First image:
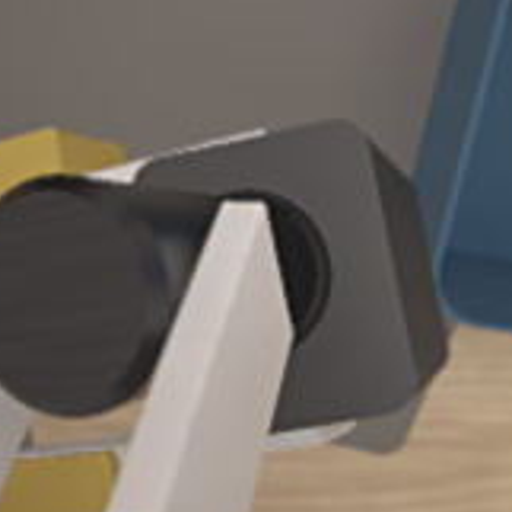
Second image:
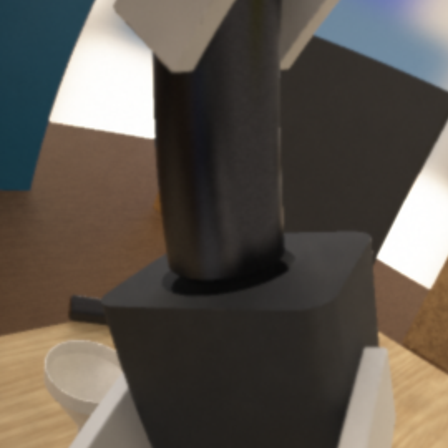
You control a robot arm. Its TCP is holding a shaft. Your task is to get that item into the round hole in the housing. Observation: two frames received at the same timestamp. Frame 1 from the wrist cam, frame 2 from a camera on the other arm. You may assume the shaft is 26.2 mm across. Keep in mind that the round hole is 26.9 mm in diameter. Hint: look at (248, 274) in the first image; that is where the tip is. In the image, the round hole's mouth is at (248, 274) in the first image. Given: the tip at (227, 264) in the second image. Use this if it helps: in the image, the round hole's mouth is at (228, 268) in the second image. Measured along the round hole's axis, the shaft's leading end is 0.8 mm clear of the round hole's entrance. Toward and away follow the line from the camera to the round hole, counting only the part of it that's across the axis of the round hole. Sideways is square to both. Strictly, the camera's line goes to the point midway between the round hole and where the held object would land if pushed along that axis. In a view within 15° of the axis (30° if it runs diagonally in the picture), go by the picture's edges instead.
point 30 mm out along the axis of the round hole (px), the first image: (192, 269)
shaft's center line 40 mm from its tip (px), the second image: (215, 74)
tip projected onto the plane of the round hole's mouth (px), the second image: (228, 267)
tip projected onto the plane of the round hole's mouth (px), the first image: (249, 274)
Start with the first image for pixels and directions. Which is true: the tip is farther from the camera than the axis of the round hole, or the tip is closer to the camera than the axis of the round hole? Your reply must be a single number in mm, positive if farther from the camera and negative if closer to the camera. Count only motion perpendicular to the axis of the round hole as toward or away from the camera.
-0.1
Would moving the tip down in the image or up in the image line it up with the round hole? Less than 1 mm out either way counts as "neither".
neither
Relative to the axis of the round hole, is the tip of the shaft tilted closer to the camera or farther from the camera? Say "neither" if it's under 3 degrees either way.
neither
